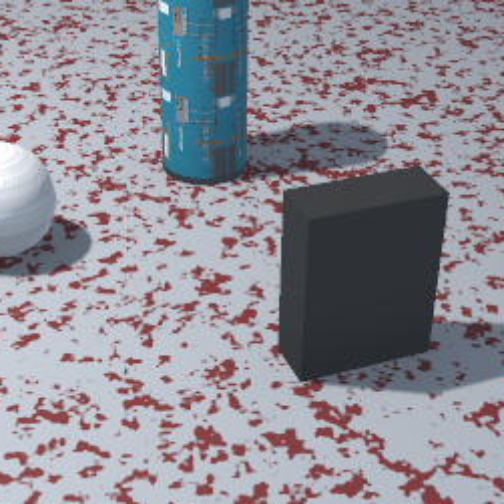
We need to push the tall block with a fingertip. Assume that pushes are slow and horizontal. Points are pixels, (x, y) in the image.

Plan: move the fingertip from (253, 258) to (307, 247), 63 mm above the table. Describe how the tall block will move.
It slides along with almost no turn.
